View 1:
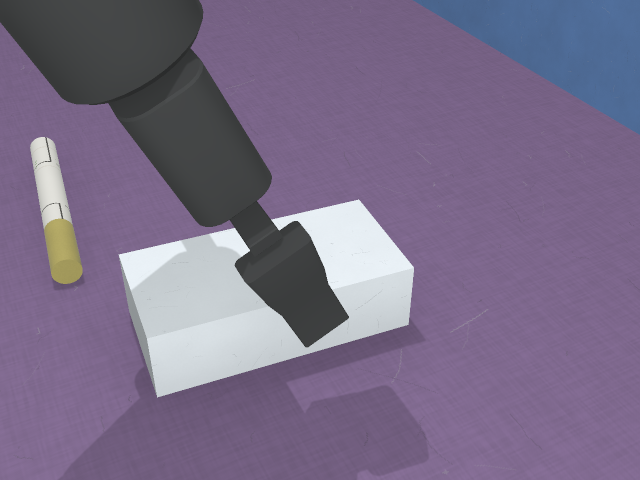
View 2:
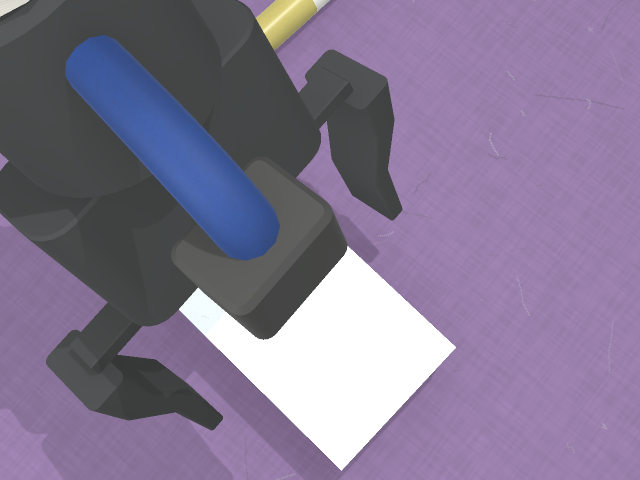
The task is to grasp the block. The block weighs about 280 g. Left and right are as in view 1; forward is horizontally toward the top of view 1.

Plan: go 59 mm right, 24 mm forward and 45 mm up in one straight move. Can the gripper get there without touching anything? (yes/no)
yes
